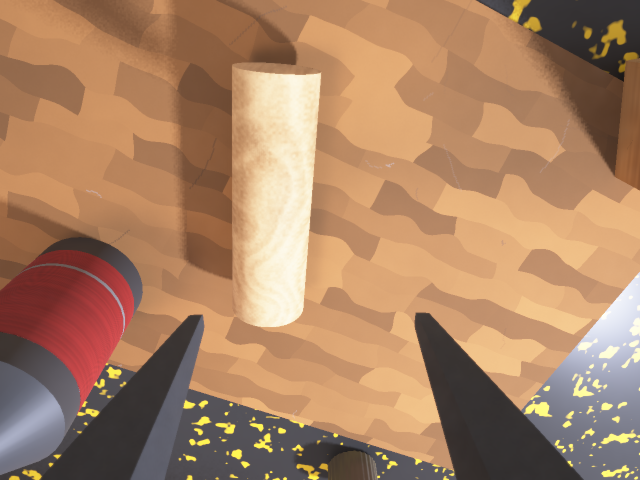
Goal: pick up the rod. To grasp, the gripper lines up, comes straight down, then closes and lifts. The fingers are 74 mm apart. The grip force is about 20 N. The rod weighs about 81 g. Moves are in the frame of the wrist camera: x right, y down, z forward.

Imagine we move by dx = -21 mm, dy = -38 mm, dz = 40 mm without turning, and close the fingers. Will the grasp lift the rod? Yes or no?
No

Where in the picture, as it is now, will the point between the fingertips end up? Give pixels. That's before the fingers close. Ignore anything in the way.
(263, 216)

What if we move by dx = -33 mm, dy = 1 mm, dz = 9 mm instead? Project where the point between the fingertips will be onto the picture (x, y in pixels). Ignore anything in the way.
(222, 318)

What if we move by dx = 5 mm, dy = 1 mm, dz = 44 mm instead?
(323, 305)
